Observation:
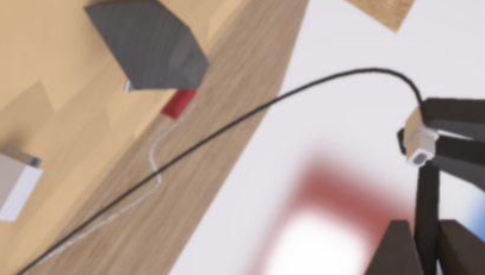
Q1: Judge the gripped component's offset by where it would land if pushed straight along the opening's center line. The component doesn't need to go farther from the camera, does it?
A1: Yes, it does.

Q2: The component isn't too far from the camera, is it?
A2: No, it isn't.

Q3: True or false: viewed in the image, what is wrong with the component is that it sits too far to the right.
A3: True

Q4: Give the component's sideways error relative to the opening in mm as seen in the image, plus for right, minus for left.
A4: +3 mm

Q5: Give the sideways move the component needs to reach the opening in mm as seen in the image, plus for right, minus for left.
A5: -3 mm

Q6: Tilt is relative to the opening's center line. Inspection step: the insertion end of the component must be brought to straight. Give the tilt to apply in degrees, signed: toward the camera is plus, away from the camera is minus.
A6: -2°

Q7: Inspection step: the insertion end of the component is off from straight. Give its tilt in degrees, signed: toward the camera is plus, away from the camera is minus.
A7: 2°

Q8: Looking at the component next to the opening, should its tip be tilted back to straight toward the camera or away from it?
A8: Its tip should be tilted back away from the camera.

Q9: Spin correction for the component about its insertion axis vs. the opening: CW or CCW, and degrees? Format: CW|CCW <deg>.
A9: CW 27

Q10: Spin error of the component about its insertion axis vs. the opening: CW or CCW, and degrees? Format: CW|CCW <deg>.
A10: CCW 27

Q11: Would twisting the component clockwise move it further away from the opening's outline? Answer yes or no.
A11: No
